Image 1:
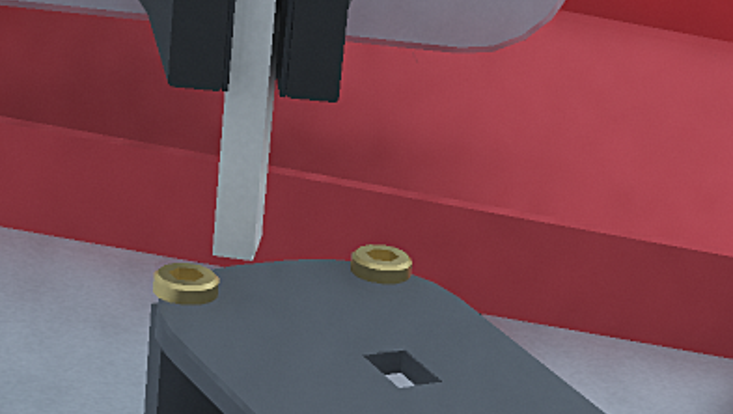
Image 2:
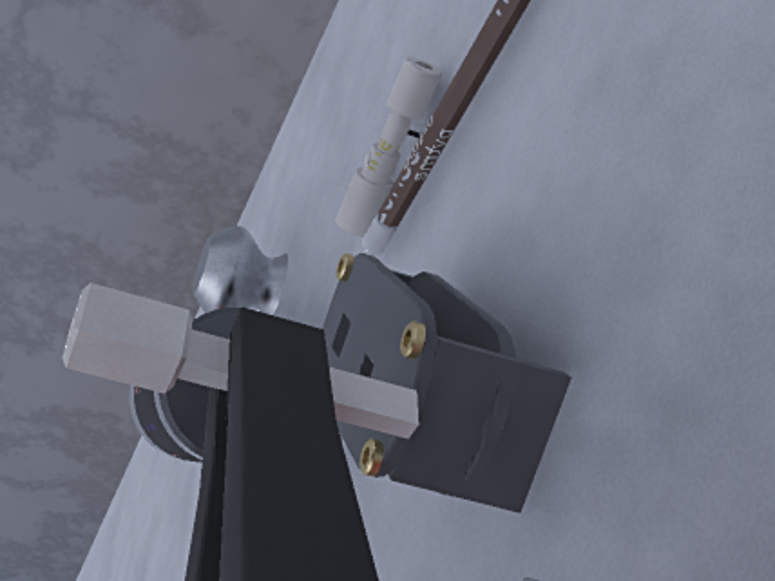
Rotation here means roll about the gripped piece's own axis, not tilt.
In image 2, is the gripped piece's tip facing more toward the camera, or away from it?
away
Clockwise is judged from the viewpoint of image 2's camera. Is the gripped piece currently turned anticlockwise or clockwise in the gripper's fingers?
clockwise
